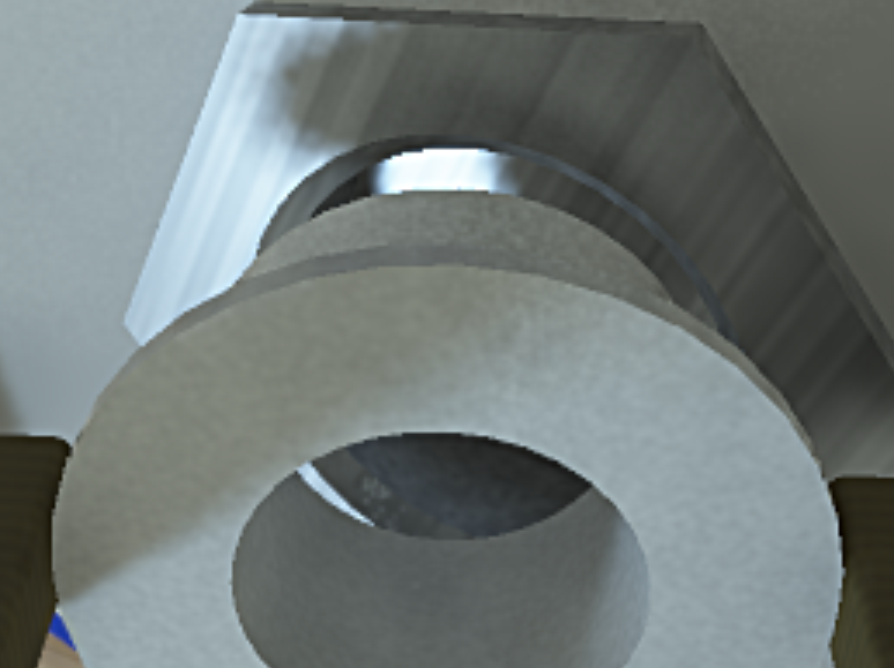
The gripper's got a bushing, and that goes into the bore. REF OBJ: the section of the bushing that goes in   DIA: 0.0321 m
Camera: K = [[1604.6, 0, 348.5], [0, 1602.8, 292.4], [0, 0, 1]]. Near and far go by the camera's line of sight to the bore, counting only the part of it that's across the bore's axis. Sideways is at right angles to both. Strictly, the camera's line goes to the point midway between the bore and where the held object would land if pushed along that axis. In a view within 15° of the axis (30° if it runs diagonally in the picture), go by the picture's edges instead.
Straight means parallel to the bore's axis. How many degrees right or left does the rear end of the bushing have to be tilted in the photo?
19° left.
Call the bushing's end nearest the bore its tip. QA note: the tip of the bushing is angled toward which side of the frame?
Left
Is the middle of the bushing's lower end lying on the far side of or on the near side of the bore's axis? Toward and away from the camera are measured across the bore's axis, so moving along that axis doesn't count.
Near side
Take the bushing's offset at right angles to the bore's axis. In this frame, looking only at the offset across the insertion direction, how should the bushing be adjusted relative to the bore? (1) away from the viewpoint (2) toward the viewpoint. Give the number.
1
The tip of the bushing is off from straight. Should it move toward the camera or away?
toward
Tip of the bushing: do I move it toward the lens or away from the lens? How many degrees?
Toward the lens, 10°
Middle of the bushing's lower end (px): (447,405)
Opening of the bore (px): (484,378)
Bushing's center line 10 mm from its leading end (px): (442,507)
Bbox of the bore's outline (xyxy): [272, 162, 720, 567]
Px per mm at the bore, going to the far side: 11.1
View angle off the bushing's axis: 37°
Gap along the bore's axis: 7 mm
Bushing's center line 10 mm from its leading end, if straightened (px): (382,497)
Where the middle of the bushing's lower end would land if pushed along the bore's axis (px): (485,349)
